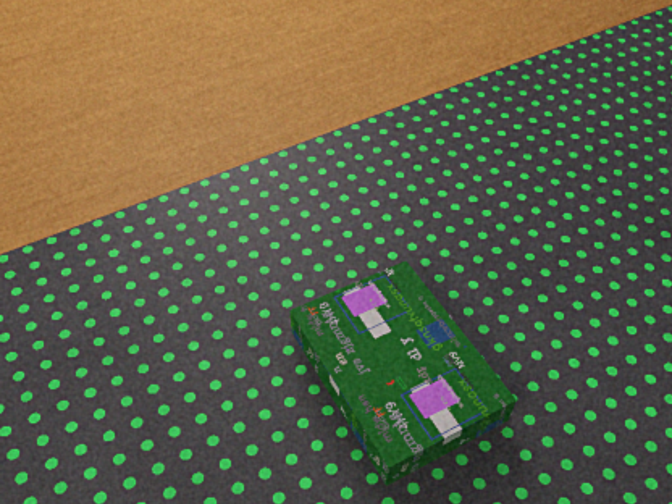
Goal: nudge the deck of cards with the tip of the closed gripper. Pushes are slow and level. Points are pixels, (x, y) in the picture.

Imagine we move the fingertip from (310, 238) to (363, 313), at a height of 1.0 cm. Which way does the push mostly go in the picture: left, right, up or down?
down

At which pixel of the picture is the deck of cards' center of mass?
(397, 364)

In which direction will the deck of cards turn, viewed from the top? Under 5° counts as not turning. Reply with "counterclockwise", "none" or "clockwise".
none
